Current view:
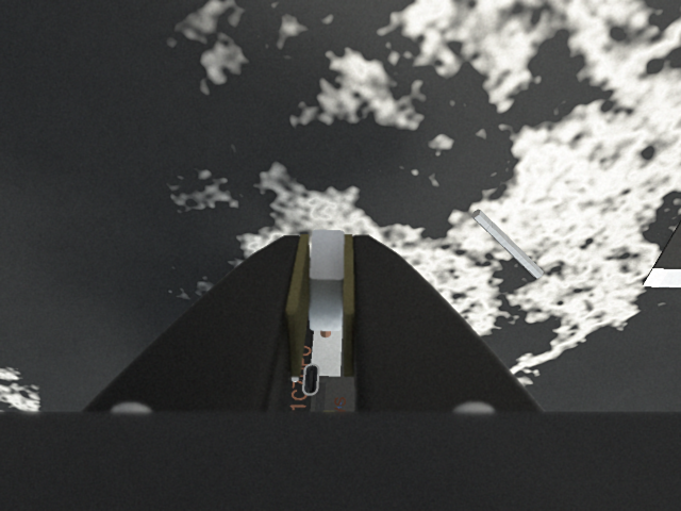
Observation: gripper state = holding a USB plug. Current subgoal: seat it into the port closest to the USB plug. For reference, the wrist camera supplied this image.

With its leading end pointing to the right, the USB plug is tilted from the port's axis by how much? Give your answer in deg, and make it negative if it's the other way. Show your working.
Leading end at [325, 324]
20 mm back along its center line: [327, 267]
If it were straight, that would be at [322, 265]
The difference has a component of 4.1 px to the right
At about 4.65 px/mm, that's 4.1 / 4.65 = 0.9 mm
Its back end leans asin(0.9 / 20) = 3° that way, so its leading end points to the left
=> -3
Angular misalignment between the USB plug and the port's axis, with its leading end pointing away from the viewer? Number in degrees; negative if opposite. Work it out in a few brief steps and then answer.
If it were straight, the USB plug would be seen about 39° from end-on
It's seen about 37° from end-on
Its back end leans 39 - 37 = 2° toward the viewer, so its leading end points away from the viewer
=> 2
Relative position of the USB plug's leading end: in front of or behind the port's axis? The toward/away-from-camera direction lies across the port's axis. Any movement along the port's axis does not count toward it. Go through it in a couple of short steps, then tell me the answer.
Leading end at [325, 324], port at [311, 379]
Gap along the axis ≈ 24.7 mm
Pushed straight in, it lands at [328, 381]
Its miss has a component of 3.7 px toward the viewer
Scale that way ≈ 3.13 px/mm
Offset = 3.7 / 3.13 = 1.2 mm
=> in front
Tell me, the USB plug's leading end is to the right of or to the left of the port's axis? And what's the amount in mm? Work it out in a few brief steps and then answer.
Leading end at [325, 324], port at [311, 379]
Gap along the axis ≈ 24.7 mm
Pushed straight in, it lands at [328, 381]
Its miss has a component of 17.6 px to the right
Scale that way ≈ 3.64 px/mm
Offset = 17.6 / 3.64 = 4.8 mm
=> 4.8 mm right
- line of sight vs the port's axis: 33 degrees
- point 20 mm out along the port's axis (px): [306, 334]
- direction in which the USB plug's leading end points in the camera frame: [-0.03, 0.70, 0.71]
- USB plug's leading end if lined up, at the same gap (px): [305, 322]
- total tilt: 3 degrees
